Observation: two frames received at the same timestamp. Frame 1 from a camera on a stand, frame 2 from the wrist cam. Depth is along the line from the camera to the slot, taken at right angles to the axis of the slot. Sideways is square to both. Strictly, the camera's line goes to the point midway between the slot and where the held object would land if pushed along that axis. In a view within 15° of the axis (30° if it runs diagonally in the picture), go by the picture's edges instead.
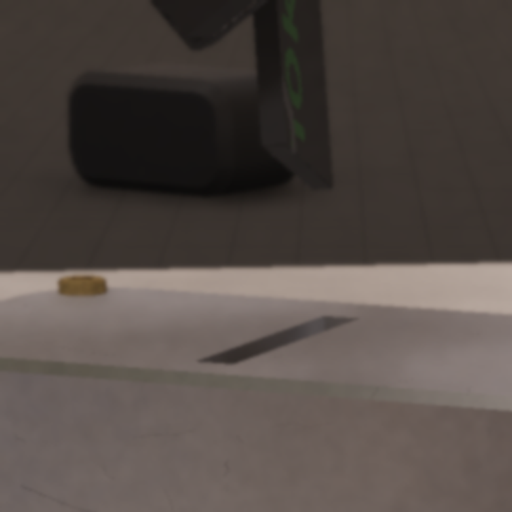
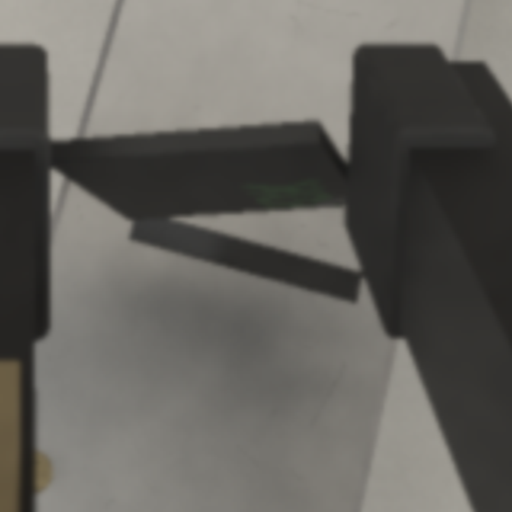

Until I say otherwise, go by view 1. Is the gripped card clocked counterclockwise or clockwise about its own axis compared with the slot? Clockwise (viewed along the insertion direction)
counterclockwise

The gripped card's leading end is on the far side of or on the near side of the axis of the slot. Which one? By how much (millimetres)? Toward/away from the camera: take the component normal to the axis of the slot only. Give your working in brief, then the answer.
View 1: bottom at (299, 169), slot at (280, 339)
View 2: bottom at (243, 203), slot at (245, 255)
Let g be the gap along the axis, d the offset away from view 1's camera, and s the offset to the right in view 1
s ≈ 2.0 mm
In view 1 it looks 15.0 mm out along the axis: 0.98 g + 0.17 d = 15.0
In view 2 it looks -2.3 mm across the axis (right is positive): -0.82 d - 0.57 s = -2.3
Solving: g = 15.1 mm, d = 1.4 mm
So: 1.4 mm to the far side

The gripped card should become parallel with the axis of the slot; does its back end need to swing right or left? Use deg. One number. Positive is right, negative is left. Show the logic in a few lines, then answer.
Bottom at (299, 169)
10 mm back along its center line: (291, 57)
If it were straight, that would be at (296, 55)
The difference has a component of 4.9 px left
At about 11.6 px/mm, that's 4.9 / 11.6 = 0.4 mm
Its back end leans asin(0.4 / 10) = 2° that way, so its bottom points right
So: 2

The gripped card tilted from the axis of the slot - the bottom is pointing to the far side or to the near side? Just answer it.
near side
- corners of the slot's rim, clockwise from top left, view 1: (194, 361), (323, 315), (360, 318), (233, 364)
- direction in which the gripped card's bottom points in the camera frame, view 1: [0.08, 1.00, -0.03]
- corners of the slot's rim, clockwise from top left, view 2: (136, 208), (364, 272), (356, 304), (127, 239)
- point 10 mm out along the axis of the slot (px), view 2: (255, 232)
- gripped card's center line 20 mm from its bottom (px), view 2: (206, 167)
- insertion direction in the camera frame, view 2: [-0.01, 0.38, 0.92]
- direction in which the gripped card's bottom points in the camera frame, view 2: [0.26, 0.28, 0.92]
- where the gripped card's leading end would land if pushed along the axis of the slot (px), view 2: (229, 240)
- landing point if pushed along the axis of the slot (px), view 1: (303, 336)

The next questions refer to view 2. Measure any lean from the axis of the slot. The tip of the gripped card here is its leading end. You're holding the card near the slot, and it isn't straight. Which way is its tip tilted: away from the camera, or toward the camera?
away

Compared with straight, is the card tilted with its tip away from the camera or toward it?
It's tilted with its tip away from the camera.
